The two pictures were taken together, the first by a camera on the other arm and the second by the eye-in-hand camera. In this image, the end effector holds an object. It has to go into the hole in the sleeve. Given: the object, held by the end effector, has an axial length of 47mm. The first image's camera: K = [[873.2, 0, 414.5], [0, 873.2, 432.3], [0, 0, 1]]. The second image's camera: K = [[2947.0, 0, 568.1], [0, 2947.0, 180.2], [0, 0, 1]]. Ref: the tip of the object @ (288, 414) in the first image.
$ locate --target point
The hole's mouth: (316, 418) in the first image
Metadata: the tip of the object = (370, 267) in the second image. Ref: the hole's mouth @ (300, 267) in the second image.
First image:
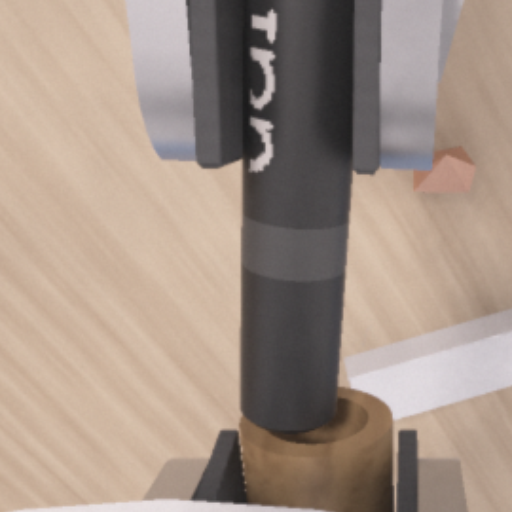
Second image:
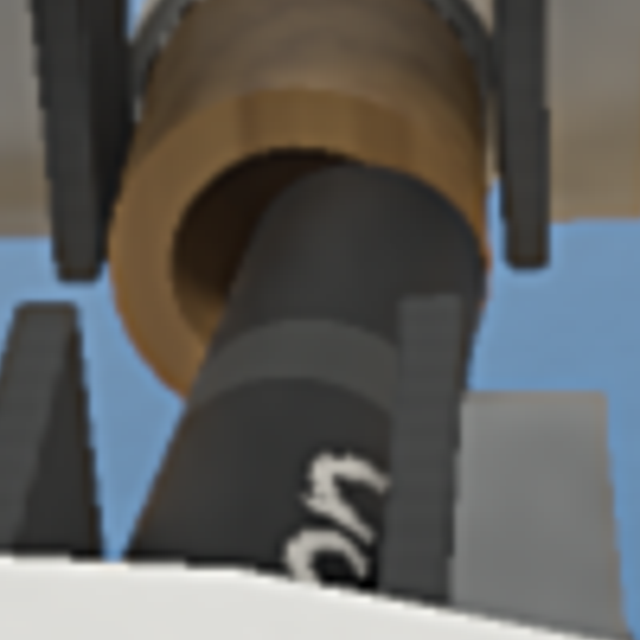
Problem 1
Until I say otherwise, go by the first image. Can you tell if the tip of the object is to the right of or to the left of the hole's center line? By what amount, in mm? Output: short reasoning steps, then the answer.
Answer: Tip at (288, 414), hole at (316, 418)
Gap along the axis ≈ 0.6 mm
Pushed straight in, it lands at (288, 419)
Its miss has a component of 28.0 px to the left
Scale that way ≈ 8.44 px/mm
Offset = 28.0 / 8.44 = 3.3 mm
So: left, 3.3 mm

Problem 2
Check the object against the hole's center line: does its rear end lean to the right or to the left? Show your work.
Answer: Tip at (288, 414)
30 mm back along its center line: (298, 156)
If it were straight, that would be at (267, 154)
The difference has a component of 30.5 px to the right
At about 9.85 px/mm, that's 30.5 / 9.85 = 3.1 mm
Its rear end leans asin(3.1 / 30) = 6° that way, so its tip points to the left
So: right

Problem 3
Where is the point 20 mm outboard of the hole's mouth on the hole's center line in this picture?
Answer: (306, 255)

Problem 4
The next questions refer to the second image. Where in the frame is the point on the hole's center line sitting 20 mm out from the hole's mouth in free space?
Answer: (281, 457)

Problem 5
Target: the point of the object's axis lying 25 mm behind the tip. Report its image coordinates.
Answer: (293, 515)

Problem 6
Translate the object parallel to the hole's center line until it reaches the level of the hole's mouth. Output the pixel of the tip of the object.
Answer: (370, 262)

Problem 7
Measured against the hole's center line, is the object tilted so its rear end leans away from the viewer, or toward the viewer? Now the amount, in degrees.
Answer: away, 1°

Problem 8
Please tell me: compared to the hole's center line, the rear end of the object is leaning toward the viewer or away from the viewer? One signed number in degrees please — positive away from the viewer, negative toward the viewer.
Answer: 1
